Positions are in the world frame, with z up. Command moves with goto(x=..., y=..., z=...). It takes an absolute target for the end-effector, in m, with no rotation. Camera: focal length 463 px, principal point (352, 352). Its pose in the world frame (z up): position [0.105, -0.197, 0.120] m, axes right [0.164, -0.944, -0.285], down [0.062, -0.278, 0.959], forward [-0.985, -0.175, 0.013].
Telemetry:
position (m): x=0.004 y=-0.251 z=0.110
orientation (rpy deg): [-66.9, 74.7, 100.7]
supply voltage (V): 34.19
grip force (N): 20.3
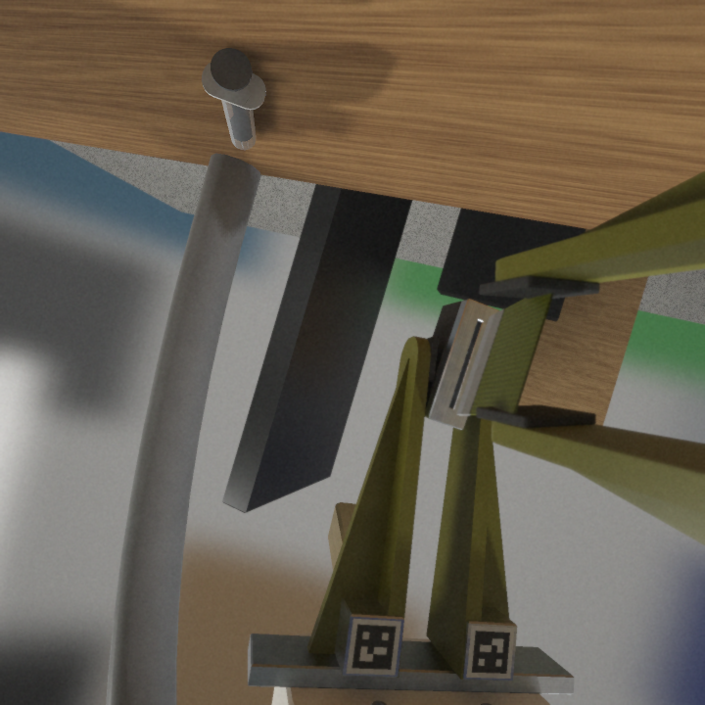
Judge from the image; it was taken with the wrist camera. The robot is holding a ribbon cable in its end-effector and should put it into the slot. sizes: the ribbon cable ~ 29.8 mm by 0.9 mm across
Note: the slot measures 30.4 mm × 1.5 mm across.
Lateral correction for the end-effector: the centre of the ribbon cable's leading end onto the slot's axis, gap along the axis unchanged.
goto(x=0.004, y=-0.258, z=0.108)
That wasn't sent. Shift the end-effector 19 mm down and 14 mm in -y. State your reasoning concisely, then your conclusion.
Now at x=0.004 y=-0.251 z=0.110
Move by x=0.000 y=-0.014 z=-0.019
x: 0.004 + 0.000 = 0.004
y: -0.251 - 0.014 = -0.265
z: 0.110 - 0.019 = 0.091
Final answer: goto(x=0.004, y=-0.265, z=0.091)
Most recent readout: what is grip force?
20.3 N
